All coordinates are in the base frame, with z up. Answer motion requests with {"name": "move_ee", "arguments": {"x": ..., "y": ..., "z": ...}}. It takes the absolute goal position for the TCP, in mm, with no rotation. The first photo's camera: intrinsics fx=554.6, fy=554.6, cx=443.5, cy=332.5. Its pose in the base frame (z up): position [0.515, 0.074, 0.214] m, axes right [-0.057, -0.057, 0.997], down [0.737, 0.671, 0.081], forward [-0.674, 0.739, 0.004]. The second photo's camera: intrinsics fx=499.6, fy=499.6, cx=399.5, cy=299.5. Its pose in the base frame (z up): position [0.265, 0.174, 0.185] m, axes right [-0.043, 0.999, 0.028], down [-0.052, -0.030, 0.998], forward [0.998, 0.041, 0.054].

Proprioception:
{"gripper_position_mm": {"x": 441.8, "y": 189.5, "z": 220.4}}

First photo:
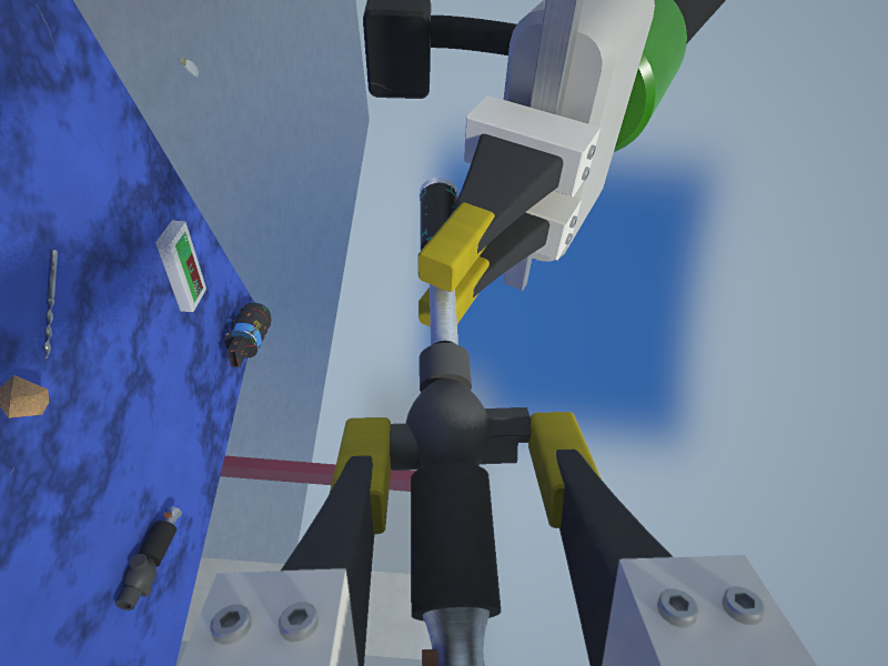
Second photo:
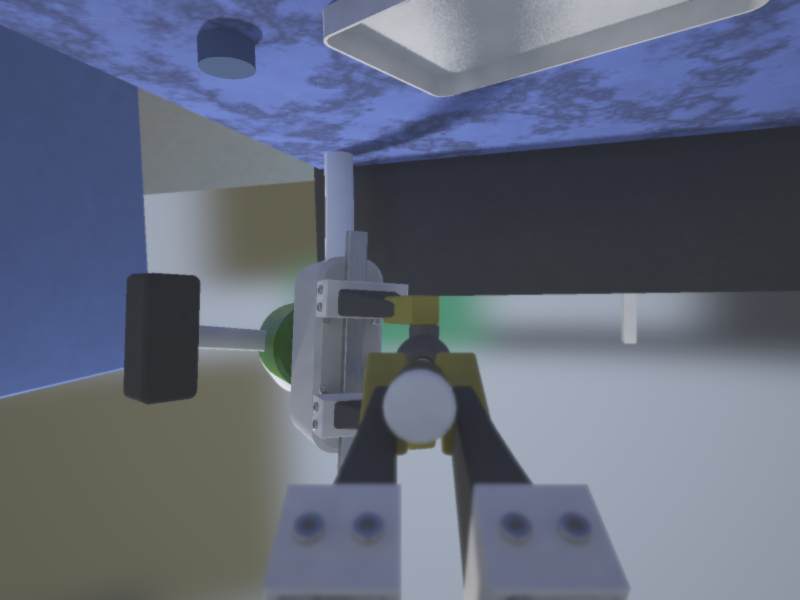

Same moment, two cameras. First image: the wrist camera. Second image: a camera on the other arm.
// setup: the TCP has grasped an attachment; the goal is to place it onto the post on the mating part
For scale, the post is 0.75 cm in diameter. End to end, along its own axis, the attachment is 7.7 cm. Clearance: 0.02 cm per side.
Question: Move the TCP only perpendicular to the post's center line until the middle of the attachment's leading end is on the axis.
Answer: {"name": "move_ee", "arguments": {"x": 441.8, "y": 189.4, "z": 220.6}}

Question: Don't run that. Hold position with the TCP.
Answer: {"name": "move_ee", "arguments": {"x": 441.8, "y": 189.5, "z": 220.4}}
